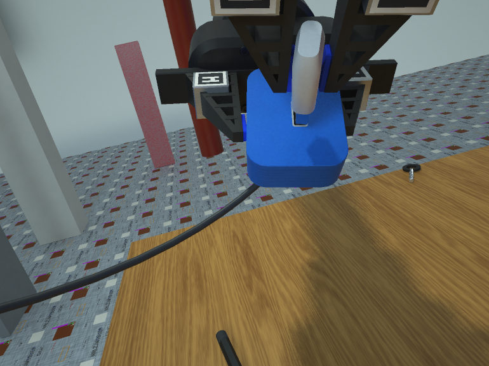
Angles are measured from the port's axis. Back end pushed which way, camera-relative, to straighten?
Away from the camera.

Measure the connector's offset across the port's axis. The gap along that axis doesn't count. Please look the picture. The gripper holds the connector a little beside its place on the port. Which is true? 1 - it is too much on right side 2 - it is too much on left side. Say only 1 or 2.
1

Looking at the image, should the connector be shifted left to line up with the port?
Yes

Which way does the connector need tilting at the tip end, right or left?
Left

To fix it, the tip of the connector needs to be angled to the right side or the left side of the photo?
It needs to be angled to the left side.

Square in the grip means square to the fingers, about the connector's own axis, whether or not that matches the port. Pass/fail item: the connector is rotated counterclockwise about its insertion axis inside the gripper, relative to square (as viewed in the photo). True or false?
False

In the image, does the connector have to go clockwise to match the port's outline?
No.

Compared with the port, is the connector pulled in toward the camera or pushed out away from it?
Pulled in
